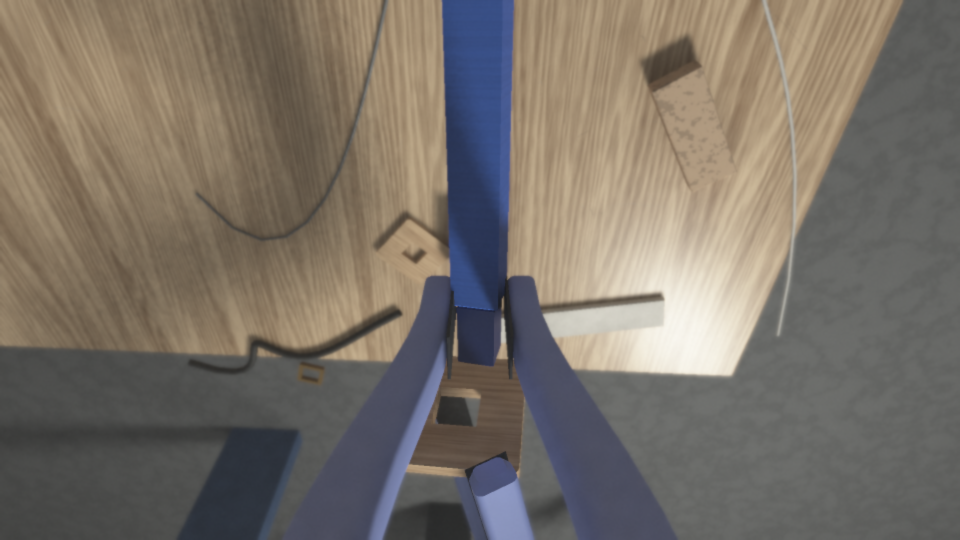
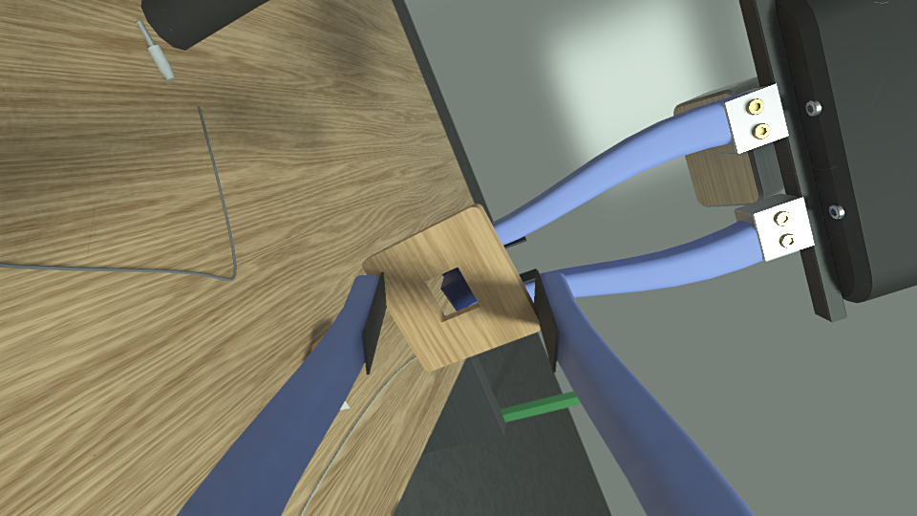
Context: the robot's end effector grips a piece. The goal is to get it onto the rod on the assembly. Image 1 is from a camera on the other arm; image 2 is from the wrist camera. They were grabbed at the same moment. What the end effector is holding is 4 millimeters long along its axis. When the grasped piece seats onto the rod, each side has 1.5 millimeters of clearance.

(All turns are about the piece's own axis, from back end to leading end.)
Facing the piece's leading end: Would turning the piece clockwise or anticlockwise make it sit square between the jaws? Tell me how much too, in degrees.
29° anticlockwise
